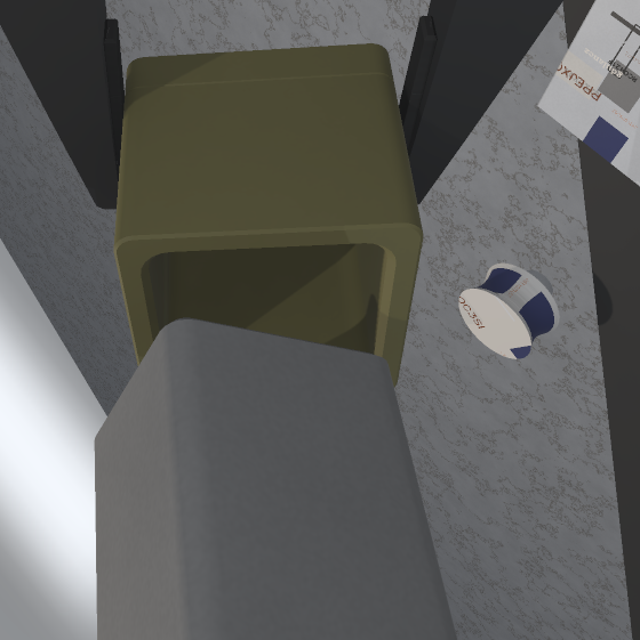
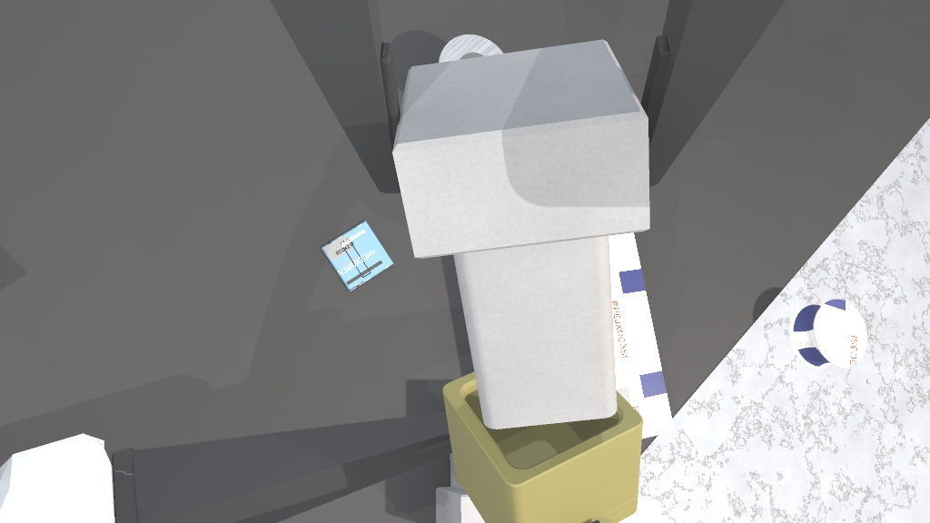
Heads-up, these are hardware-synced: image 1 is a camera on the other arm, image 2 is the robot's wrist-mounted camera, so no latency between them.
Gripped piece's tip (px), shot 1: [235, 398]
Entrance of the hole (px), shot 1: [268, 325]
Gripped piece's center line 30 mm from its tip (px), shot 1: [263, 624]
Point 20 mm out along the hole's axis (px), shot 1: [275, 453]
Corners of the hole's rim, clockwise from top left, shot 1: [145, 258], [390, 247], [371, 381], [168, 388]
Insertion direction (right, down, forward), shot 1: [0.01, -0.79, 0.61]
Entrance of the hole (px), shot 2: [539, 403]
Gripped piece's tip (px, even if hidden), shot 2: [545, 382]
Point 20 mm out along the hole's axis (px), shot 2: [536, 345]
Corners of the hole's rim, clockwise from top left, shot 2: [458, 389], [557, 346], [624, 417], [517, 470]
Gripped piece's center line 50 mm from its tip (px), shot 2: [524, 199]
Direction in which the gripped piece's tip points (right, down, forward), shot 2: [0.14, 0.83, 0.53]
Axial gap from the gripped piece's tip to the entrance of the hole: 12 mm
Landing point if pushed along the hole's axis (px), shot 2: [546, 416]
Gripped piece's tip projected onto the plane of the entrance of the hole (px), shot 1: [233, 323]
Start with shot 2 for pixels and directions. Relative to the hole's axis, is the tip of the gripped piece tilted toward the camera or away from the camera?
Toward
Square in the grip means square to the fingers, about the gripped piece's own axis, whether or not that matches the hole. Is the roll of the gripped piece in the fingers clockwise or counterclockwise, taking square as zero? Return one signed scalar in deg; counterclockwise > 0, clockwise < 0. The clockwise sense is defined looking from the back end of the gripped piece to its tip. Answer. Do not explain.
0
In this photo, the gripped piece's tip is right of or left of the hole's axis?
Right
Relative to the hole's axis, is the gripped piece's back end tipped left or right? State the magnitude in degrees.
Left, 3°
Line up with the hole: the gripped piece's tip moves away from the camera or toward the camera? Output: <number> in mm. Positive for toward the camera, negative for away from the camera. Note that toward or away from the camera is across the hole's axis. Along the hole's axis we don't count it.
-5
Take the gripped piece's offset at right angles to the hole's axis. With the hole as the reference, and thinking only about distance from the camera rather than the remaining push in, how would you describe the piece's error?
Closer to the camera than the target
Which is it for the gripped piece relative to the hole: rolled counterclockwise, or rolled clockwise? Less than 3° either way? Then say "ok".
Clockwise
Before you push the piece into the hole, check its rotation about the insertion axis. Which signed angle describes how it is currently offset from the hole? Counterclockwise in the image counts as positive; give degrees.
-27°
